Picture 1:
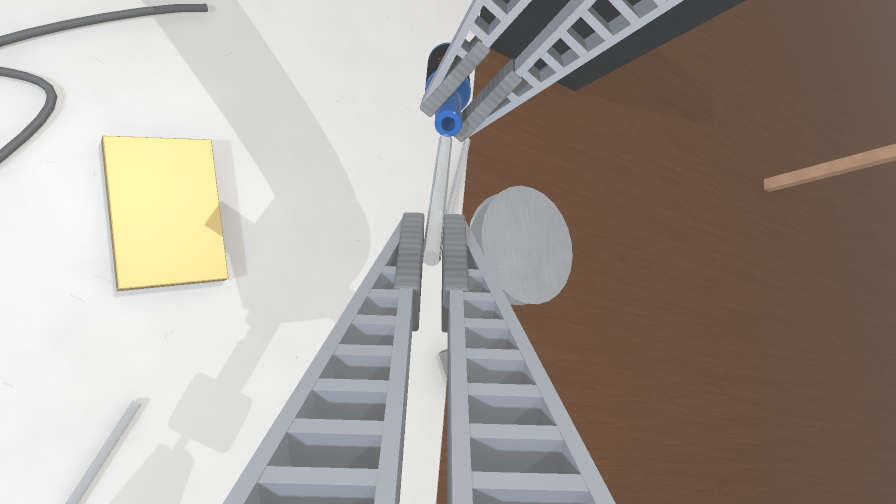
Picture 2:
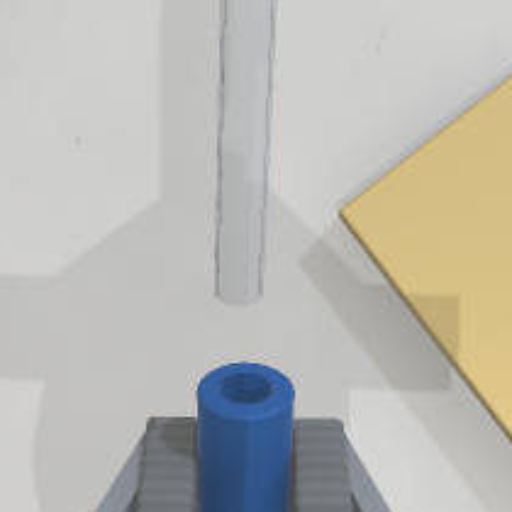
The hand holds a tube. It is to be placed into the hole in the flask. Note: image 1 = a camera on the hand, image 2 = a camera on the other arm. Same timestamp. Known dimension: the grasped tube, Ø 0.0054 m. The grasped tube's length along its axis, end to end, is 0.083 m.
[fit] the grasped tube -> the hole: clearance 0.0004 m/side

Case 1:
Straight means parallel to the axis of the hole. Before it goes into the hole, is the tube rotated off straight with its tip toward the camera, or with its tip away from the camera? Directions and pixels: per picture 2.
It's rotated with its tip toward the camera.
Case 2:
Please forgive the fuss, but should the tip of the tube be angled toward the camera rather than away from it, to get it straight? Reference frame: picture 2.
No
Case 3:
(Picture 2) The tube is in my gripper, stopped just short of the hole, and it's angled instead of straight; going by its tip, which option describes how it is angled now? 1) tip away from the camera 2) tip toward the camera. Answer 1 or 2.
2
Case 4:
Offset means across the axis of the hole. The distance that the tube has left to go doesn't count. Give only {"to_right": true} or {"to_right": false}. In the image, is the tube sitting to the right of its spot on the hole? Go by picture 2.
{"to_right": false}
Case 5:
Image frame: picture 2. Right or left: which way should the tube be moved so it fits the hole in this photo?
right
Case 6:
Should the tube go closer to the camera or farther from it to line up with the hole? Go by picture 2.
Closer
